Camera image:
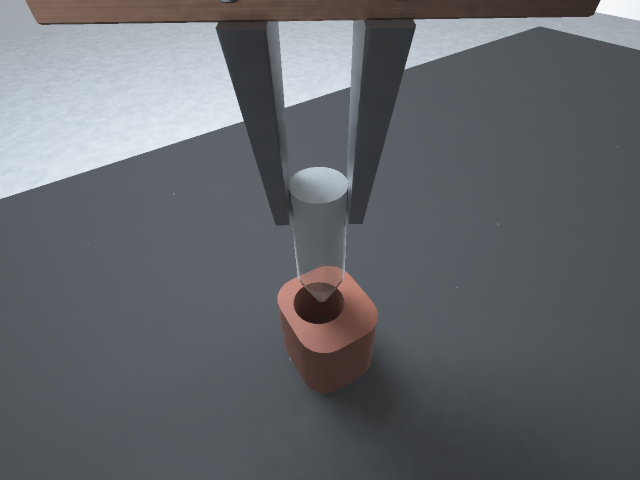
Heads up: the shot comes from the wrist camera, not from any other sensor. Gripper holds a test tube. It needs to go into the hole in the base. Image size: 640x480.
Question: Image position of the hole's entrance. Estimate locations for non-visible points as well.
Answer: (318, 302)

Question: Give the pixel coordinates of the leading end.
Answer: (321, 297)

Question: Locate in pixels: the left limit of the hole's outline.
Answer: (293, 302)

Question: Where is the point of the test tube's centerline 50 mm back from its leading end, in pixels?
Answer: (319, 219)

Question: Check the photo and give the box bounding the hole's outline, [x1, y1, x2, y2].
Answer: [293, 282, 344, 323]

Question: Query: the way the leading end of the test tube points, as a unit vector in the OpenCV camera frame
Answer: [0.02, 0.70, 0.72]

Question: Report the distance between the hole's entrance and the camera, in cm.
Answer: 17.4 cm

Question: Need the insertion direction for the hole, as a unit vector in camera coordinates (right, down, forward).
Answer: [0.02, 0.71, 0.70]

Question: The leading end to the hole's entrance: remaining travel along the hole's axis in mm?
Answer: 0 mm

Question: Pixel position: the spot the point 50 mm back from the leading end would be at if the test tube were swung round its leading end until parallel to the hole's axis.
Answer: (319, 217)

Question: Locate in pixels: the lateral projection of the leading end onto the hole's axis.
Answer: (318, 301)

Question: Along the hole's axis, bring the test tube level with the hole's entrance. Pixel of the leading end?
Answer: (321, 297)

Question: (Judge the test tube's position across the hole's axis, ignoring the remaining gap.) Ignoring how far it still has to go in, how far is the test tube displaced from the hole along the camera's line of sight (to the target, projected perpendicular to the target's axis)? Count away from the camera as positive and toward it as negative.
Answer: +2 mm

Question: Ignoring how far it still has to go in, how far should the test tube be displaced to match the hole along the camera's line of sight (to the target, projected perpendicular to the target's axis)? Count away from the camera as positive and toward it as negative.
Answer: -2 mm
